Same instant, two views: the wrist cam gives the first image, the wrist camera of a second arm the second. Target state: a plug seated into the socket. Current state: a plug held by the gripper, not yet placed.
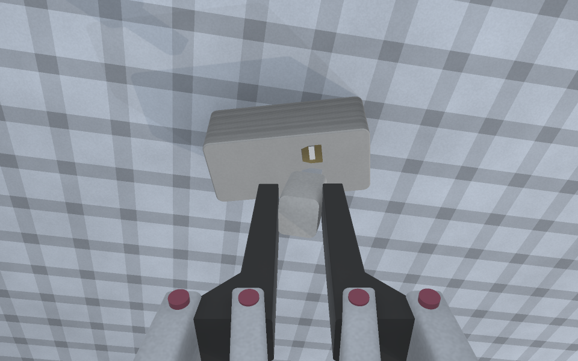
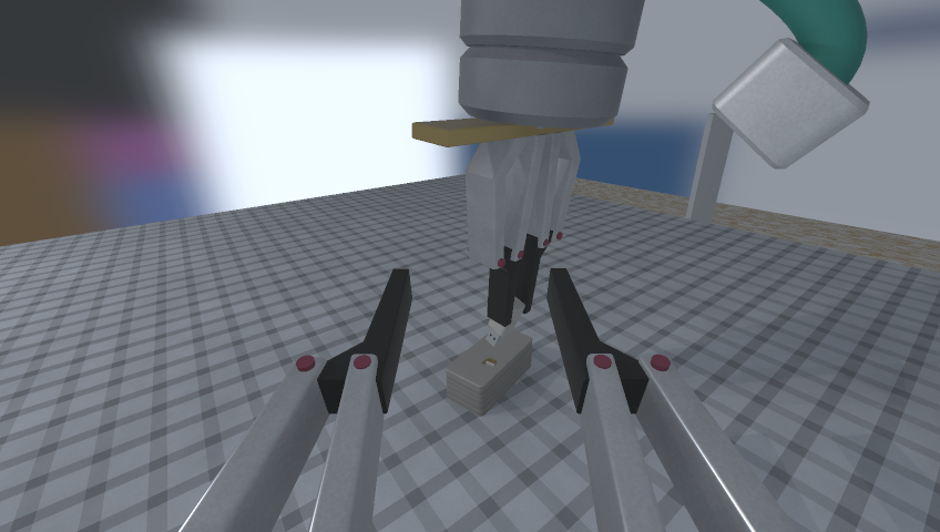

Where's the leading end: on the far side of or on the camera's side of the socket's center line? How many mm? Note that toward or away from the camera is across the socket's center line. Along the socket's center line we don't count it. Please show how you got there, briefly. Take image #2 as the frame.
Image #2: leading end at [493, 341], socket at [490, 362]
Image #1: leading end at [311, 178], socket at [311, 154]
Let g be the gap along the axis, d the offset away from image #2's camera, and s the offset to the right in image #2
s ≈ 1.9 mm
In image #2 it looks 13.1 mm out along the axis: 0.79 g + 0.62 d = 13.1
In image #1 it looks -0.7 mm across the axis (right is positive): -0.8 d - 0.6 s = -0.7
Solving: g = 17.0 mm, d = -0.5 mm
So: Camera's side, 0.5 mm
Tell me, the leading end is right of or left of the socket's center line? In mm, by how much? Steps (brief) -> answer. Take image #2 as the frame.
Leading end at [493, 341], socket at [490, 362]
Gap along the axis ≈ 17.1 mm
Pushed straight in, it lands at [493, 363]
Its miss has a component of 2.9 px right
Scale that way ≈ 1.5 px/mm
Offset = 2.9 / 1.5 = 1.9 mm
So: Right, 1.9 mm
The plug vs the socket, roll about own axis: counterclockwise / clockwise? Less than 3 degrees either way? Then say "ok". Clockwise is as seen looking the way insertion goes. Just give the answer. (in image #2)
Clockwise
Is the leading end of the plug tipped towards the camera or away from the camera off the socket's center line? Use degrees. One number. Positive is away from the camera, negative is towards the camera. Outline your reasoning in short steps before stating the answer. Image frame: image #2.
Leading end at [493, 341]
10 mm back along its center line: [498, 330]
If it were straight, that would be at [493, 328]
The difference has a component of 0.9 px towards the camera
At about 0.88 px/mm, that's 0.9 / 0.88 = 1.0 mm
Its back end leans asin(1.0 / 10) = 6° that way, so its leading end points away from the camera
So: 6
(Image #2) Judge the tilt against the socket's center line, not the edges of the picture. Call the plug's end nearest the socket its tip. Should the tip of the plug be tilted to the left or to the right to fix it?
The tip should be tilted to the right.
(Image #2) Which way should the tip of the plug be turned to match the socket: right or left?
Right
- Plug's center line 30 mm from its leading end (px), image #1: [299, 211]
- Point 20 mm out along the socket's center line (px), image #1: [313, 187]
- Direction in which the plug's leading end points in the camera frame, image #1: [0.16, -0.34, 0.93]
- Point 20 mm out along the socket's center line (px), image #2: [490, 337]
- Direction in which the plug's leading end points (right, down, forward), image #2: [-0.33, 0.81, 0.49]
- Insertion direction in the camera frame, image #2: [0.02, 0.91, 0.40]
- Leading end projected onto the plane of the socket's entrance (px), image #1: [310, 150]
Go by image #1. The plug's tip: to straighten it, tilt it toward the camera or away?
Toward, by 20°.
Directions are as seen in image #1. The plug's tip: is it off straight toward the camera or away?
Away, by 20°.
